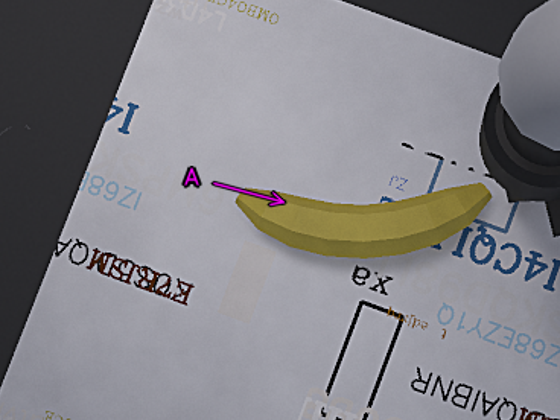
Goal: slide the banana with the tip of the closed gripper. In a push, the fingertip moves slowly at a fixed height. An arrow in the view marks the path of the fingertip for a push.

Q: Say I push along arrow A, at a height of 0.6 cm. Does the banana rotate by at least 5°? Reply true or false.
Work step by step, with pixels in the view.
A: The push goes from (213, 183) to (283, 202).
In the view, it goes mostly right.
The center of mass is at (363, 222).
The push's line passes through the center of mass.
Pushing right, through the center of mass, slides it with almost no turn.
Answer: false
